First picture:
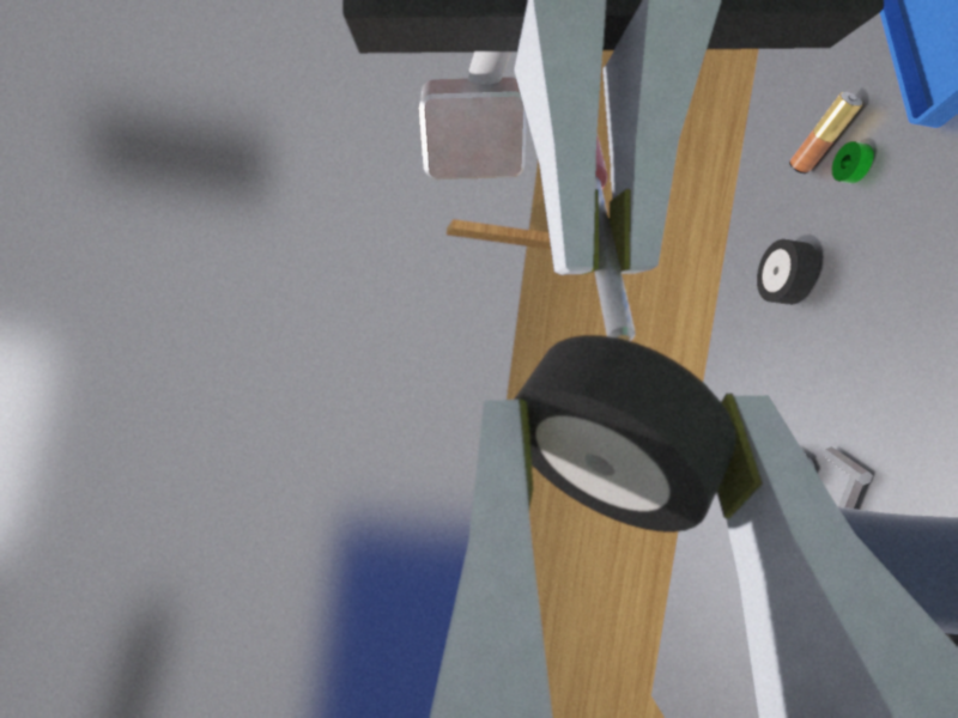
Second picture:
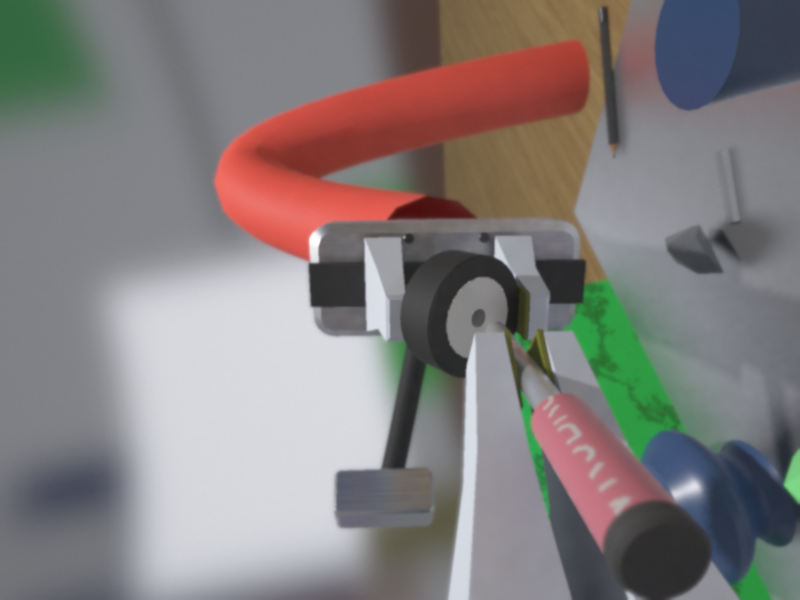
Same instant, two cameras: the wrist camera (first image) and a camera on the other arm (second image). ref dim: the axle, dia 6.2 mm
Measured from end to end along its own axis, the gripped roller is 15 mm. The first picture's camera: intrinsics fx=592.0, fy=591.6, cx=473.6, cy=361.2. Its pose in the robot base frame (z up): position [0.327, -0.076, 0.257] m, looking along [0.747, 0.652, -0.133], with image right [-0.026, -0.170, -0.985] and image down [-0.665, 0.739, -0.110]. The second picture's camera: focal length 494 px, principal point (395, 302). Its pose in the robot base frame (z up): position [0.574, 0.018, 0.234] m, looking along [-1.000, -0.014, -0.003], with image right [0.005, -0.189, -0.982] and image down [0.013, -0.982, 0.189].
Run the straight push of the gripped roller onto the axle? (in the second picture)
Not yet. Tilt the gripped roller's tail end 33.8 degrees to the right, pivoting on its leading end. Move the gripped roller 1.5 mm to the right and 1.4 mm toward the top of the picture. Then guide it straight on.
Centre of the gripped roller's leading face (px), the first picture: (631, 407)
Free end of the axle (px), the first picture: (622, 339)
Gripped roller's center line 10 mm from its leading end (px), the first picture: (610, 444)
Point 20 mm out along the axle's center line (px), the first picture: (638, 416)
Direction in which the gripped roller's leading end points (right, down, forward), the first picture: [0.54, -0.69, 0.48]
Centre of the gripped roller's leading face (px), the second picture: (478, 318)
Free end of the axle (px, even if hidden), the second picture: (495, 330)
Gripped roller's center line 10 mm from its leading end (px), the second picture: (458, 311)
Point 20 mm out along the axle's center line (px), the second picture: (482, 313)
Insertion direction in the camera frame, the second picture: [0.01, 0.23, -0.97]
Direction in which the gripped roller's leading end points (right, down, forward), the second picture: [0.57, 0.20, -0.80]
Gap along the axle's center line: 18.7 mm
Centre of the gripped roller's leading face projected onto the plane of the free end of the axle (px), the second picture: (489, 335)
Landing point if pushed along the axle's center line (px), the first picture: (616, 336)

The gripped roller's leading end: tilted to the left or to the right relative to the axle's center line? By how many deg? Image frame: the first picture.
32.2 degrees right

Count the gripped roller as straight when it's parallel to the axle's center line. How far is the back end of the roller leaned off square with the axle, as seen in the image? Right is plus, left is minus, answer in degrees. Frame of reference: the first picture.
-32.2°
